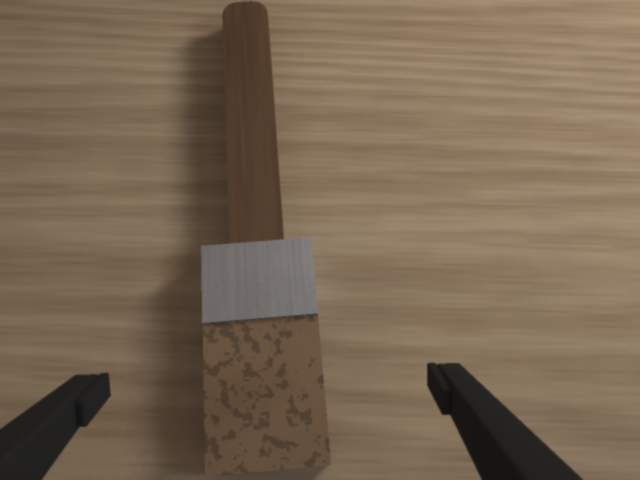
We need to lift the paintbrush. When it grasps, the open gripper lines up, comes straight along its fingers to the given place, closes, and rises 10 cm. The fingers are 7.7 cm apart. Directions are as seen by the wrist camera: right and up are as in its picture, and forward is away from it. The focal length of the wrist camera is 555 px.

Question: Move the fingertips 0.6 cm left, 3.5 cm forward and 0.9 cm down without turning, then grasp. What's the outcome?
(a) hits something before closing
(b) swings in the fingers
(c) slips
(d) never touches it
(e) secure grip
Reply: e

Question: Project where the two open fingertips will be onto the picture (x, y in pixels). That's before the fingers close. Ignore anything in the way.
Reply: (134, 384) and (385, 376)

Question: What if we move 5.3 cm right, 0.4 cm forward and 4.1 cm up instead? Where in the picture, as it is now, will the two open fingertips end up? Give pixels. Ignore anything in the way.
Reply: (330, 215) and (634, 208)

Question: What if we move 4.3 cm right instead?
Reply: (288, 383) and (601, 373)

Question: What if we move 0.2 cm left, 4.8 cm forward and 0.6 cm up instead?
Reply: (158, 327) and (391, 320)

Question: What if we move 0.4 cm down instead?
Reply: (110, 401) and (426, 391)

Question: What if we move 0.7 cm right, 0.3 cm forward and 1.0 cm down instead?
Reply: (144, 420) and (453, 410)

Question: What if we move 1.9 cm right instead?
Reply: (187, 383) and (502, 373)
